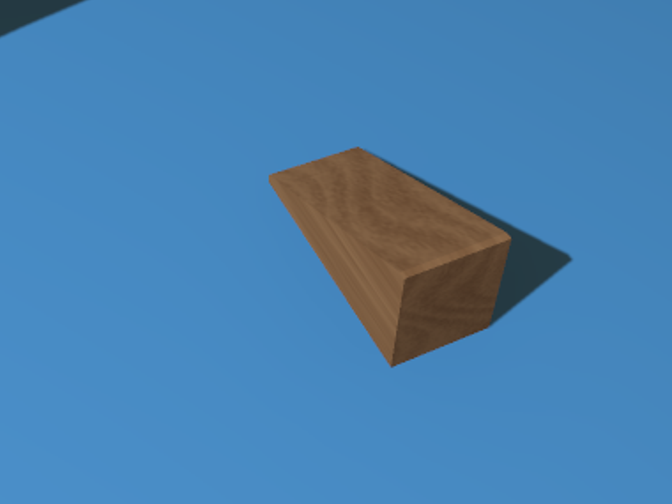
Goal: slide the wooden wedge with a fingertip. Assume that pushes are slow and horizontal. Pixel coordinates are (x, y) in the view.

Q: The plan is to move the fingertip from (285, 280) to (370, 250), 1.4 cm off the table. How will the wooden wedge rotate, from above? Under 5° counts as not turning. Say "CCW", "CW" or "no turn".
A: no turn
